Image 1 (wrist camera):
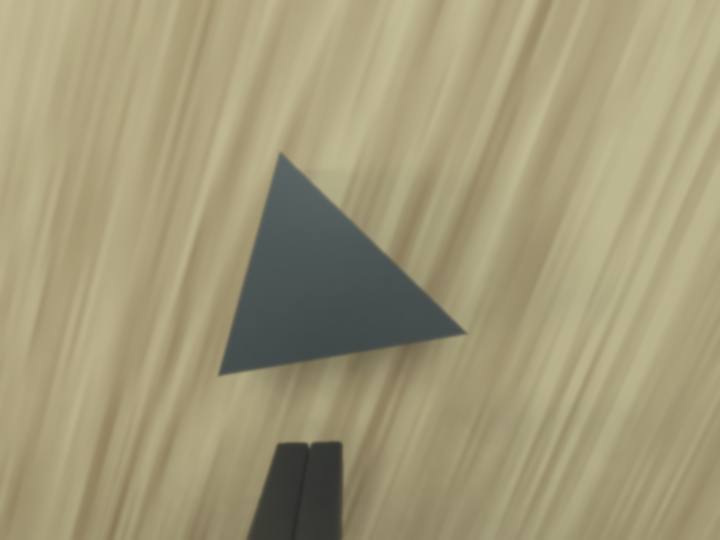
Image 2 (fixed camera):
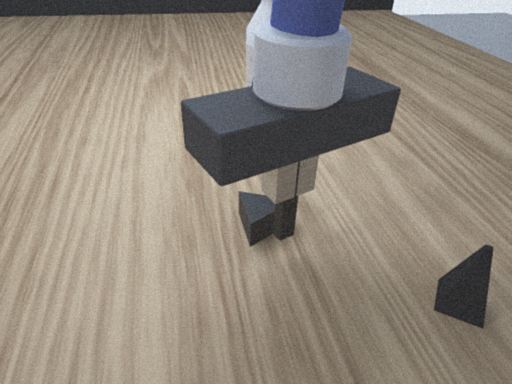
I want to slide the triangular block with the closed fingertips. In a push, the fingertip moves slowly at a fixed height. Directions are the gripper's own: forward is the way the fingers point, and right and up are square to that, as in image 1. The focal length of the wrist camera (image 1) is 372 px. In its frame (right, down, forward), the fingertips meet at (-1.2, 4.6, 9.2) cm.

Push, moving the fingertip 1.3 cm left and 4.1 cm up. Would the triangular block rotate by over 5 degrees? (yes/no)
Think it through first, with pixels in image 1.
The push goes from (310, 458) to (250, 294).
In image 1, it goes mostly up.
The center of mass is at (327, 279). Projected to the push's height, it's at (324, 286).
The push's line passes left of the center of mass.
Pushing up, left of the center of mass, turns it clockwise.
Answer: yes

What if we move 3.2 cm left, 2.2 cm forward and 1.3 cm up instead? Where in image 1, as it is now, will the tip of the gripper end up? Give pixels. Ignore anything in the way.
(208, 373)
